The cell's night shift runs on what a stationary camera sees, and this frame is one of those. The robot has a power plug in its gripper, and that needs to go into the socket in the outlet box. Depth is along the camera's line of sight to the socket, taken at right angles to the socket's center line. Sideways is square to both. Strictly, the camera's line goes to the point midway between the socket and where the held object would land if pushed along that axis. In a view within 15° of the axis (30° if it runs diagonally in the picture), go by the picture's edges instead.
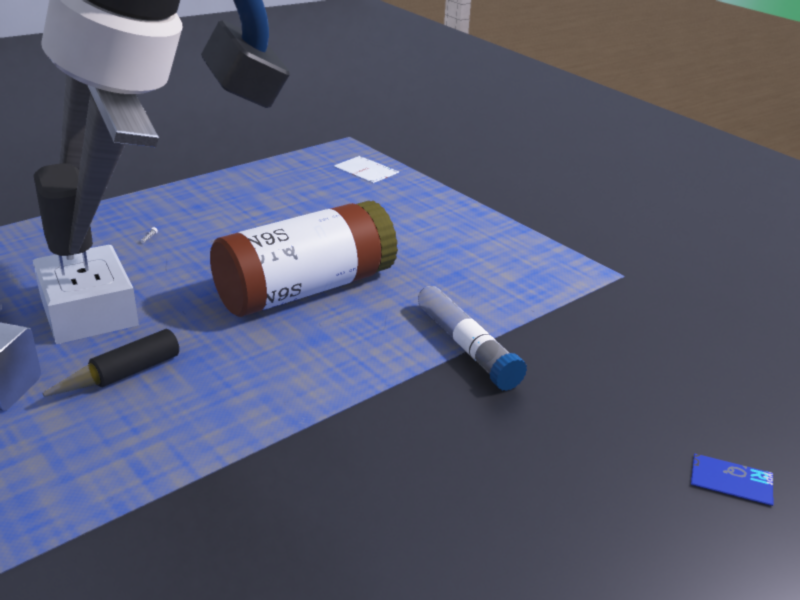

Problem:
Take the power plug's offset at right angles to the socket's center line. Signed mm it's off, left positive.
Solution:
5 mm
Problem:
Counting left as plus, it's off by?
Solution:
5 mm
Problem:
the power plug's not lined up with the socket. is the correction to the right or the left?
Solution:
to the right
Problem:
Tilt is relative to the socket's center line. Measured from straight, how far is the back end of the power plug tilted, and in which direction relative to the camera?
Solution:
11°, toward the camera
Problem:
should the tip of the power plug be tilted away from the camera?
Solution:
no
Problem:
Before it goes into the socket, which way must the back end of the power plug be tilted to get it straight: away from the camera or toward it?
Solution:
The back end must be tilted 11° away from the camera.
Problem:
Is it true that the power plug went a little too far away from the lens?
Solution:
No
